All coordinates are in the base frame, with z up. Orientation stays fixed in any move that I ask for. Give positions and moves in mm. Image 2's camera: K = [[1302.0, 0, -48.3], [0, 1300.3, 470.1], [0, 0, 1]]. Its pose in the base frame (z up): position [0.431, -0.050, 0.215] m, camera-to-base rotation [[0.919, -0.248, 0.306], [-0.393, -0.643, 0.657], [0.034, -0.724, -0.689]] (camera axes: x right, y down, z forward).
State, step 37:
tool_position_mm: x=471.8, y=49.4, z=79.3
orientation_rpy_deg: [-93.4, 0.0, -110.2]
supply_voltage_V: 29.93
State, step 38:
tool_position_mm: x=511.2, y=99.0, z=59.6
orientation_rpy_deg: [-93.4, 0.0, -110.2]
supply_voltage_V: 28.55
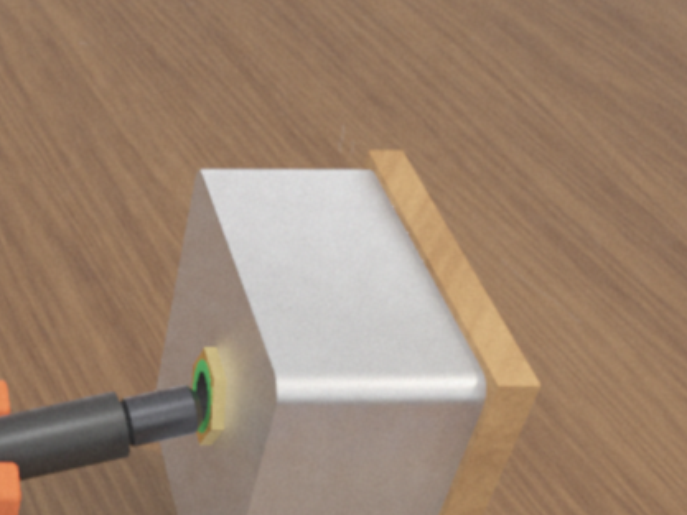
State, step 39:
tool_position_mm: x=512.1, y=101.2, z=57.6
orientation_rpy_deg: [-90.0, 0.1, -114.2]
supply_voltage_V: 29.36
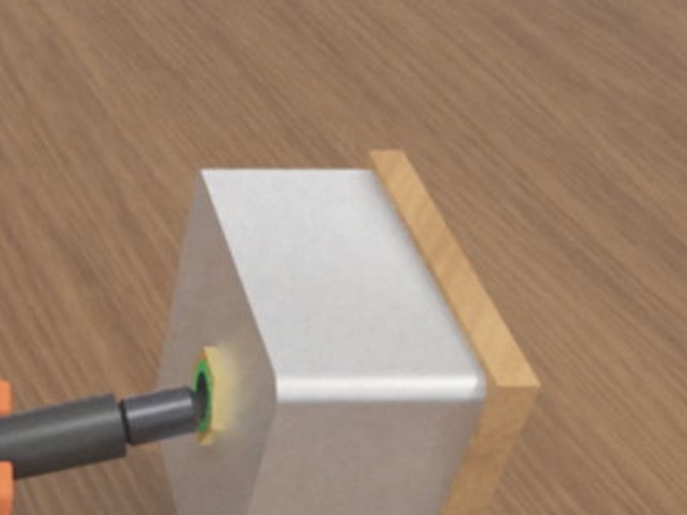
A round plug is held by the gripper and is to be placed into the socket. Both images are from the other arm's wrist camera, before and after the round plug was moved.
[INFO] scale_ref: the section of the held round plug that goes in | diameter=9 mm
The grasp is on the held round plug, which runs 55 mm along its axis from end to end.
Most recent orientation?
[-90.0, 0.1, -114.2]

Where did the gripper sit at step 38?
x=511.2, y=99.0, z=59.6
